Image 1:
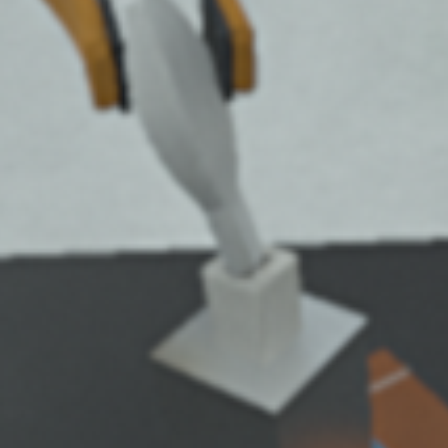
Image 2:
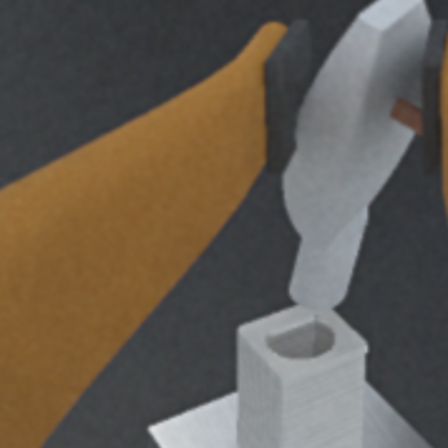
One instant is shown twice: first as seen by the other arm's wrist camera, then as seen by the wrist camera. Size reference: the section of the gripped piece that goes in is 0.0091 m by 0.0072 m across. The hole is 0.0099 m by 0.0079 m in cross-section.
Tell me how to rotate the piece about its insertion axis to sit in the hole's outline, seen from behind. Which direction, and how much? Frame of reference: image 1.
Clockwise, 26 degrees
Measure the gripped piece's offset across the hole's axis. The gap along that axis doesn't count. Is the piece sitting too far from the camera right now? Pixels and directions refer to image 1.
No
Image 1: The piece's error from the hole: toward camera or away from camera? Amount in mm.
Toward camera, 6 mm.
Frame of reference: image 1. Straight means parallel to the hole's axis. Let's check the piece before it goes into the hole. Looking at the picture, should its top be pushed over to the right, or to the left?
Right
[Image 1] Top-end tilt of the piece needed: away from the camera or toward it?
The top end needs tilting 14° toward the camera.
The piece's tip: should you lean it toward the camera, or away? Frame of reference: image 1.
away
